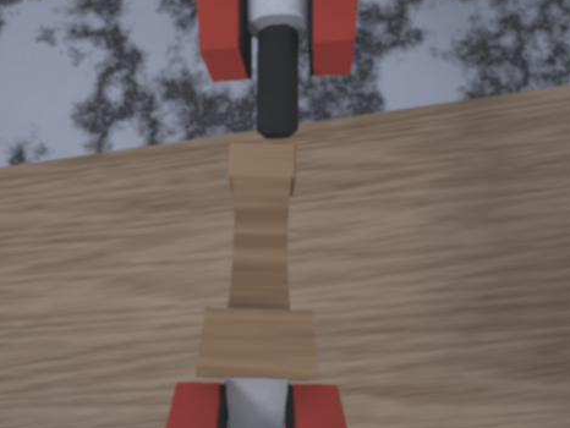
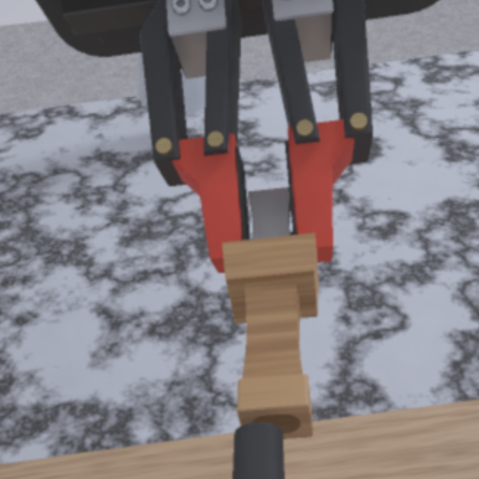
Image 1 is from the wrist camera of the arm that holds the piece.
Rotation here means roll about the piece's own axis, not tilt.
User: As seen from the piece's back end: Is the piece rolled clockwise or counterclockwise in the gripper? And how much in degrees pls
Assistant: 0.0 deg
